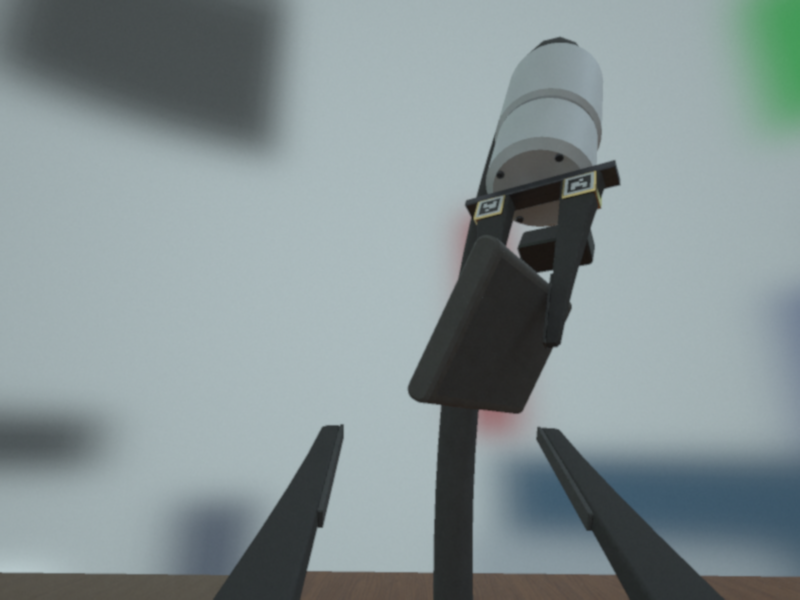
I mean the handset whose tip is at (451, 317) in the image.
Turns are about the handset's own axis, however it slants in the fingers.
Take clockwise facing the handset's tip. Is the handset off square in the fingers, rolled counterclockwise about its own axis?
no

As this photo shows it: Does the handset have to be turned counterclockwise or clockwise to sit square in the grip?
counterclockwise
